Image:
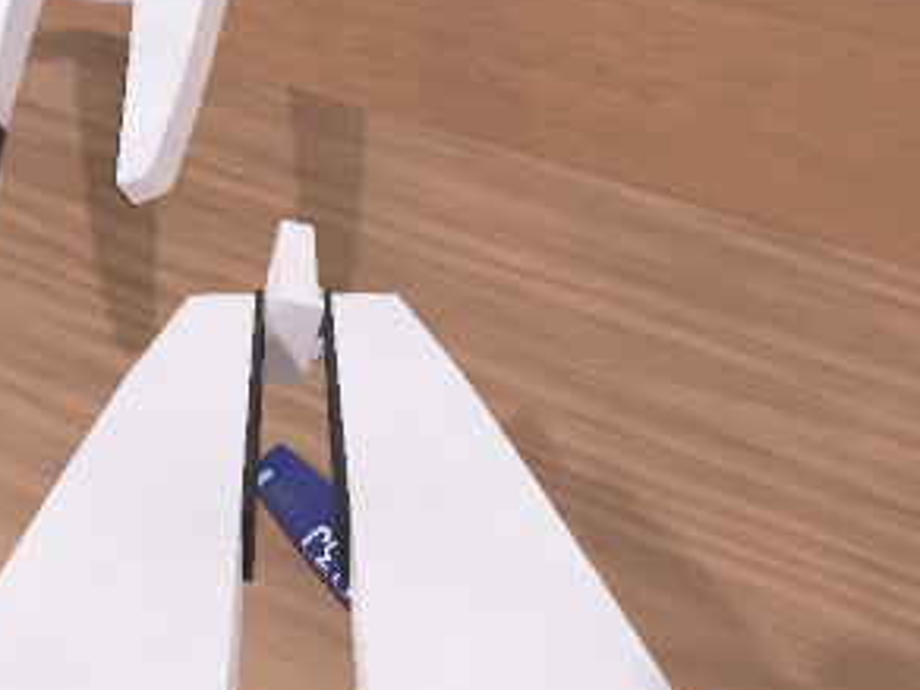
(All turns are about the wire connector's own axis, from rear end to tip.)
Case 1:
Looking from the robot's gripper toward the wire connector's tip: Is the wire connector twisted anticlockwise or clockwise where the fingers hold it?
Clockwise
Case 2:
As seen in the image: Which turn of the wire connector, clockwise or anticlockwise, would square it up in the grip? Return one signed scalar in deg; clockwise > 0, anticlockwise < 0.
-14
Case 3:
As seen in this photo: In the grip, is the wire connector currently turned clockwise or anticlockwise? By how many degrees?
14° clockwise
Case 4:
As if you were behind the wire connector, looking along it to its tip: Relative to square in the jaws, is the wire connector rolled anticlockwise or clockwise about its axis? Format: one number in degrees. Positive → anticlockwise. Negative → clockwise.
-14
